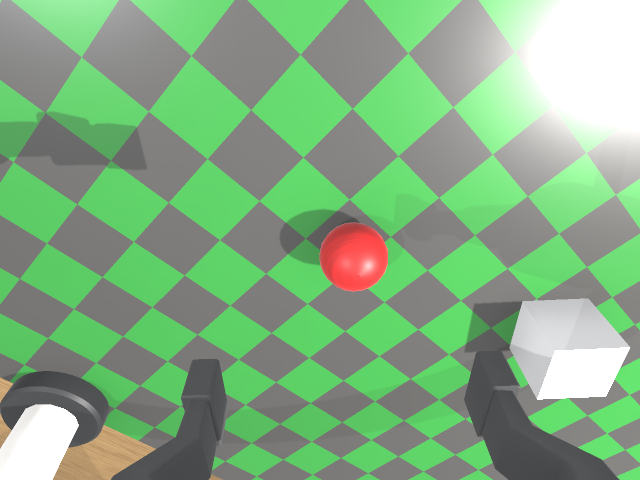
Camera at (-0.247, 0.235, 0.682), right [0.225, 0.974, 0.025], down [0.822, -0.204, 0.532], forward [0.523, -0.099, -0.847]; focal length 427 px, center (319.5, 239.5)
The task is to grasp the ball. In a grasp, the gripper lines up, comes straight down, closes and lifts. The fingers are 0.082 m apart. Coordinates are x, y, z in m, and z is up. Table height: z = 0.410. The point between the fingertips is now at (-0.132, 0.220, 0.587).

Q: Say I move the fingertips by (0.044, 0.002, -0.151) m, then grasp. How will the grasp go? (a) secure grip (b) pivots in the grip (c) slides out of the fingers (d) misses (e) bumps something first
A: a

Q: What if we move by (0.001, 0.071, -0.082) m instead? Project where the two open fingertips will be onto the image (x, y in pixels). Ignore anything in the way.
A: (394, 221) and (563, 217)

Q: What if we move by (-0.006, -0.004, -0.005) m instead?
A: (210, 361) and (452, 354)
